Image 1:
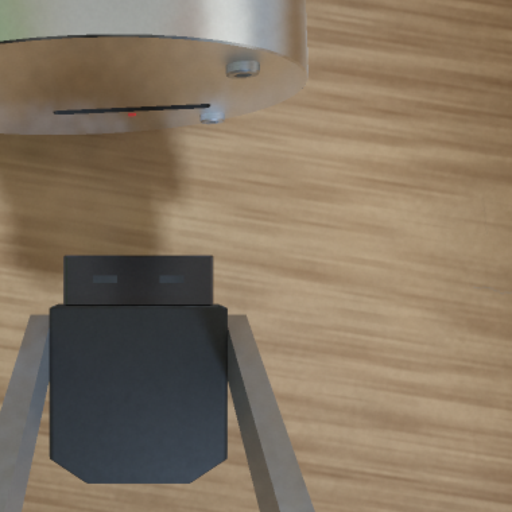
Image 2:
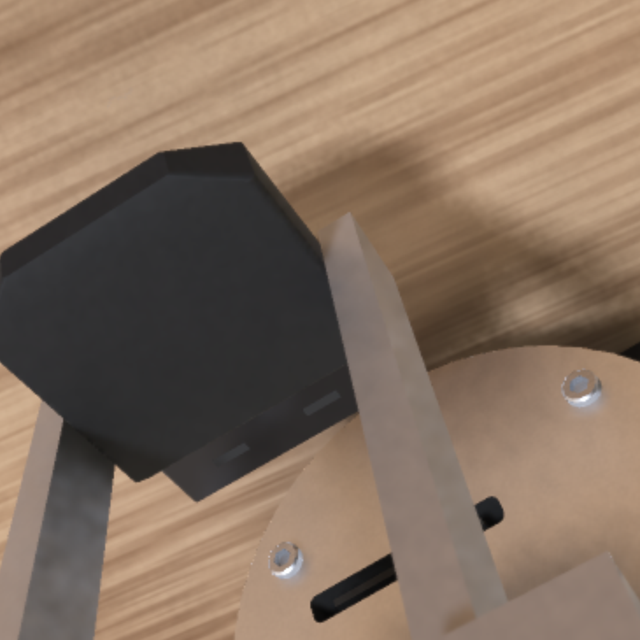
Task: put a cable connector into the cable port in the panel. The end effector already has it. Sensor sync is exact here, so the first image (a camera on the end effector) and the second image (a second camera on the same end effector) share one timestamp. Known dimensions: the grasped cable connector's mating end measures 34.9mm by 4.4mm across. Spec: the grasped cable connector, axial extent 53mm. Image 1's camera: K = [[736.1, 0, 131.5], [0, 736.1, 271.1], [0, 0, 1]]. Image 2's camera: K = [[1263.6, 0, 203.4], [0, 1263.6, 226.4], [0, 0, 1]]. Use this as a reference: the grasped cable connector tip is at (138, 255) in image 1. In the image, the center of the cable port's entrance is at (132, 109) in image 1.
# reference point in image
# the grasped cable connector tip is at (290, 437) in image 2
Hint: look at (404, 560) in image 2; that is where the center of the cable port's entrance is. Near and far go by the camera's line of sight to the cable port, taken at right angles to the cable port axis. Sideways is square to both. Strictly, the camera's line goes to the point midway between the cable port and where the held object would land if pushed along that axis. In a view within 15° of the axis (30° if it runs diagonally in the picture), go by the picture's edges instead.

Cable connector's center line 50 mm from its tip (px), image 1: (138, 467)
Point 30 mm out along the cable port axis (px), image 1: (138, 241)
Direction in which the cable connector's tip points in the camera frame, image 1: [0.00, -1.00, -0.03]
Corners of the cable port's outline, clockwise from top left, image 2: (308, 599), (495, 493), (507, 518), (316, 626)
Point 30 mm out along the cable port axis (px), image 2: (308, 470)
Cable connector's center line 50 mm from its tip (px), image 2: (95, 229)
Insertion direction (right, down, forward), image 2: [0.56, 0.59, 0.59]
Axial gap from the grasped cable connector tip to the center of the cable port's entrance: 33.1 mm
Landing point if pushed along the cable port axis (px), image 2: (396, 537)
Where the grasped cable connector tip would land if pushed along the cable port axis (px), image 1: (131, 113)
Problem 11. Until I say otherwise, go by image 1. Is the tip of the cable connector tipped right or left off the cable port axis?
Right
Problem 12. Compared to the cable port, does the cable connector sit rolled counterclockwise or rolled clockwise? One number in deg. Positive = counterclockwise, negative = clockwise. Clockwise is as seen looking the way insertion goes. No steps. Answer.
0
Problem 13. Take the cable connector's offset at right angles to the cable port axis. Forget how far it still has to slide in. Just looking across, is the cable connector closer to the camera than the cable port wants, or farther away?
farther away
